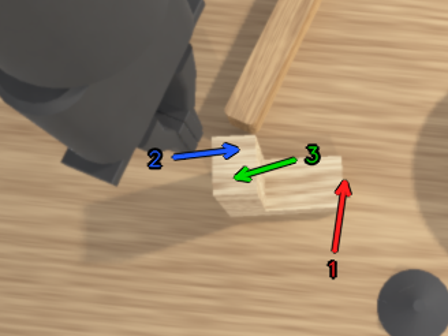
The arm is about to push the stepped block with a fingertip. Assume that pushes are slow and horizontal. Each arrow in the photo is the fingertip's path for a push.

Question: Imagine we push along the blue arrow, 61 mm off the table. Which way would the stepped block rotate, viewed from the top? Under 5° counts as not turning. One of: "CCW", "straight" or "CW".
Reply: CW
